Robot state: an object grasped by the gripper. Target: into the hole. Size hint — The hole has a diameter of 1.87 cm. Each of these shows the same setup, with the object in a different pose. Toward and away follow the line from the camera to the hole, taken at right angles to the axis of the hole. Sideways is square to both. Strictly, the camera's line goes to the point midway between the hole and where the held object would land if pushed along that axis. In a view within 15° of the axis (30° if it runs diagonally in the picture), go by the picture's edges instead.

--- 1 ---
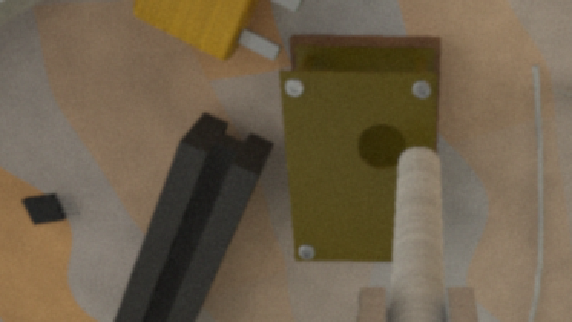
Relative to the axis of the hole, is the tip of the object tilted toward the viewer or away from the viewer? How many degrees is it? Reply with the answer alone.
Toward, 8°
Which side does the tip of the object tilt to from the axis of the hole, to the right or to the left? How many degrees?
0°
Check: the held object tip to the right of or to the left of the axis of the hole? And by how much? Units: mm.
Right, 14.0 mm
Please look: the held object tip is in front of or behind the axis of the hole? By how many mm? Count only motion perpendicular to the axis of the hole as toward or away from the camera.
Behind, 0.6 mm
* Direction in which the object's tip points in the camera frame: [0.01, -0.59, 0.81]

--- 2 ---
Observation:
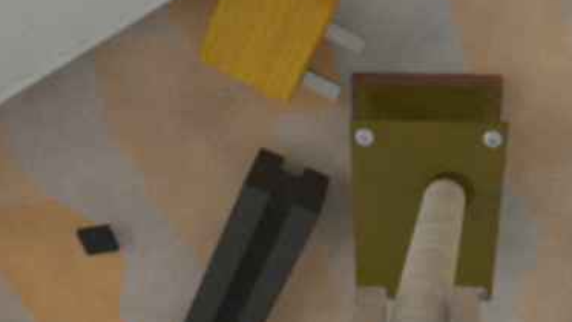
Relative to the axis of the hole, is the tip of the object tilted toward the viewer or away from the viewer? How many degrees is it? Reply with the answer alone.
Away, 6°
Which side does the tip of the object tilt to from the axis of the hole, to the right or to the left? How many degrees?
Right, 7°
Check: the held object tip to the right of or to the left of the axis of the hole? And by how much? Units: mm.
Left, 1.9 mm
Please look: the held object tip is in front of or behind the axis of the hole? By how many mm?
In front, 0.3 mm
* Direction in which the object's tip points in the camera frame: [0.13, -0.41, 0.90]

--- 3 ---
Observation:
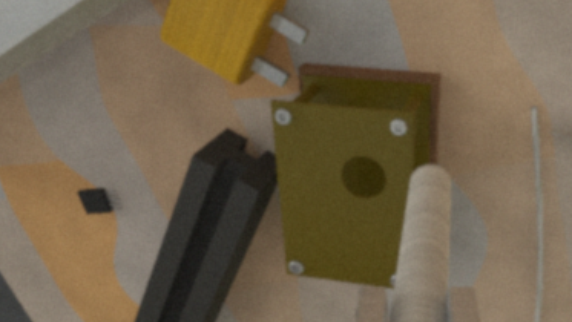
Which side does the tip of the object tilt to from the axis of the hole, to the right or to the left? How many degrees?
Left, 8°
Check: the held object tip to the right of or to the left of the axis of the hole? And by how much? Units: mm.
Right, 23.8 mm
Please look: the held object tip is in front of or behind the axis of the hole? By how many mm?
In front, 18.3 mm
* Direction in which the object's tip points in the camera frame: [0.07, -0.49, 0.87]

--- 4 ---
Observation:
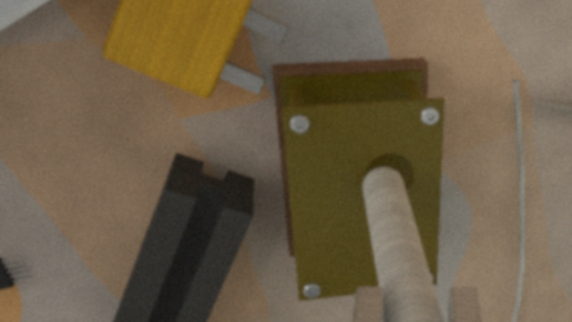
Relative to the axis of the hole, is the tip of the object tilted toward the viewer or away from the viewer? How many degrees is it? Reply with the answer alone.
0°
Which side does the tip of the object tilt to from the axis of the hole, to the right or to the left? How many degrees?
Right, 4°
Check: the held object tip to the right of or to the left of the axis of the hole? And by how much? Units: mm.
Left, 3.5 mm
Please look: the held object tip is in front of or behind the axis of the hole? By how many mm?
Behind, 1.2 mm
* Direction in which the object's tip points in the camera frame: [-0.15, -0.48, 0.87]

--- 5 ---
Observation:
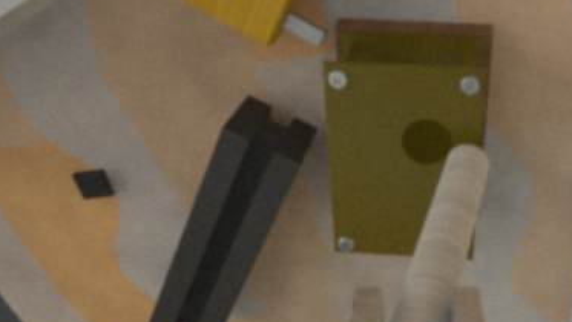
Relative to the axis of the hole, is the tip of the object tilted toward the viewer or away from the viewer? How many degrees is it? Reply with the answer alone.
Toward, 7°
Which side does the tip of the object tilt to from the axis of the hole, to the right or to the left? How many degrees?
Right, 8°
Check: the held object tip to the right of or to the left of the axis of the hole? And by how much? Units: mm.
Right, 15.7 mm
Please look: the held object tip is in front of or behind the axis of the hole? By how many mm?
Behind, 3.3 mm
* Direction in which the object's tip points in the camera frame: [0.23, -0.59, 0.77]

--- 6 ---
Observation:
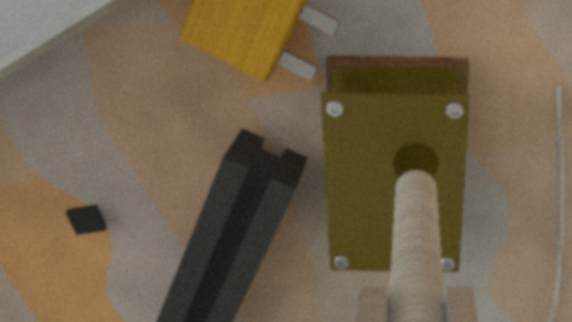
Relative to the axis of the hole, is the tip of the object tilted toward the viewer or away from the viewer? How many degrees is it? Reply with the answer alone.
0°
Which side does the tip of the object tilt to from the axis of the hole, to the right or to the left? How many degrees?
0°
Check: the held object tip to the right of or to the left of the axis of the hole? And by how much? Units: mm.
0.0 mm
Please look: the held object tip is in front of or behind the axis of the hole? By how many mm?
0.0 mm
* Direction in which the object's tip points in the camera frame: [0.00, -0.46, 0.89]

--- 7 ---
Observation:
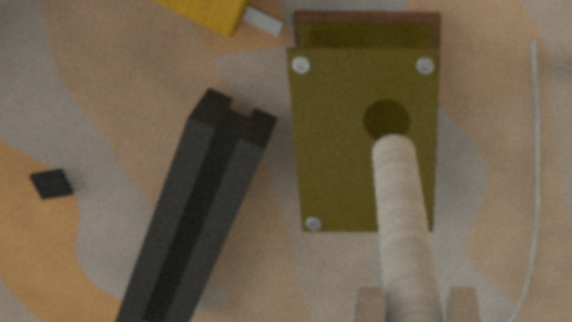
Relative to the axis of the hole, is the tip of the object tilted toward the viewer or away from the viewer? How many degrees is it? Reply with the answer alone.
Toward, 10°
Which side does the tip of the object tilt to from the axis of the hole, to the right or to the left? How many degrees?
Left, 5°
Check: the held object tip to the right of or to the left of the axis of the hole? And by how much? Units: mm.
Right, 2.9 mm
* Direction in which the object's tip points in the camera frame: [-0.10, -0.65, 0.76]

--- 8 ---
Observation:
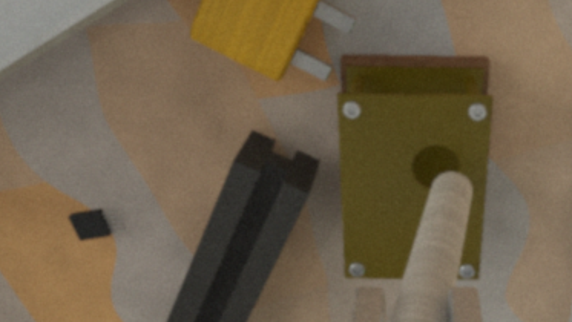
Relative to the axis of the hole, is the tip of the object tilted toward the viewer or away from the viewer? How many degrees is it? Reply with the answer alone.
Away, 1°
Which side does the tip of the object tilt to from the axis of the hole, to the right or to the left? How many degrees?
Right, 9°
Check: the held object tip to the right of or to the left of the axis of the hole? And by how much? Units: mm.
Right, 5.3 mm
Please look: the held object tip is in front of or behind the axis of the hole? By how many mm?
Behind, 4.1 mm
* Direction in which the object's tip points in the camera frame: [0.17, -0.45, 0.88]
